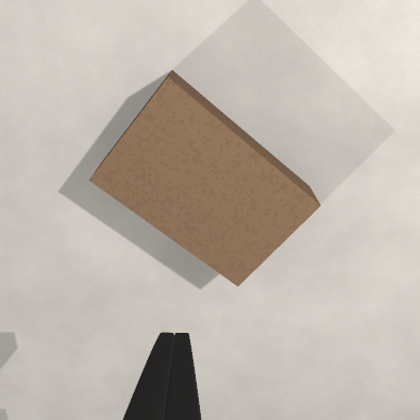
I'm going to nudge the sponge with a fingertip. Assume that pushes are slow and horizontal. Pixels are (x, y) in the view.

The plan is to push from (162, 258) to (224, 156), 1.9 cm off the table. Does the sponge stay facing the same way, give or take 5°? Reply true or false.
true
